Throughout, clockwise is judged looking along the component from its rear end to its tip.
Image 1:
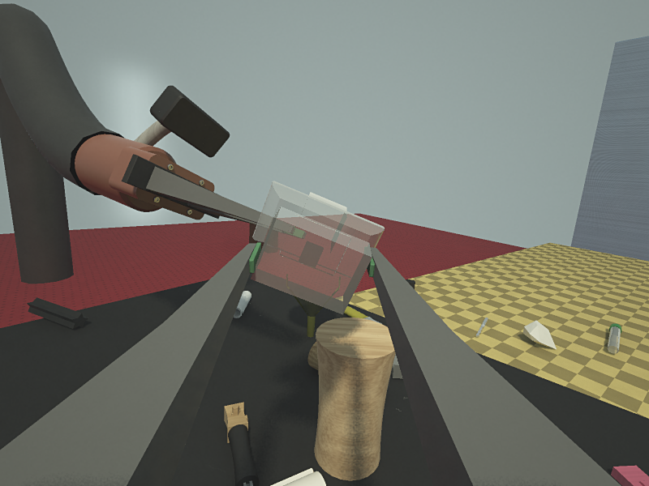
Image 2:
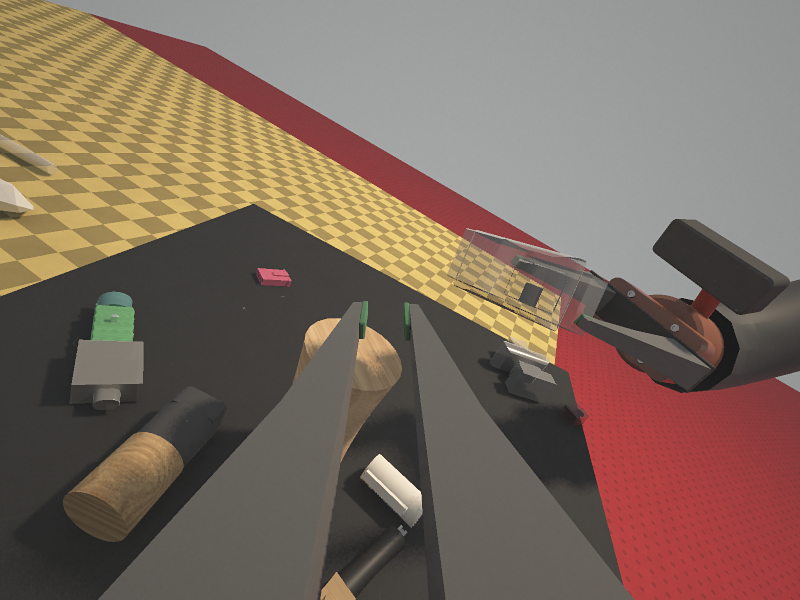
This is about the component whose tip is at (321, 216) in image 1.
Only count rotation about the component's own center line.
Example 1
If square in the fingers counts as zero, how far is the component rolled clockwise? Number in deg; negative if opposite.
20

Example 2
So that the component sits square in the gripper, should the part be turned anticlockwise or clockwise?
Anticlockwise
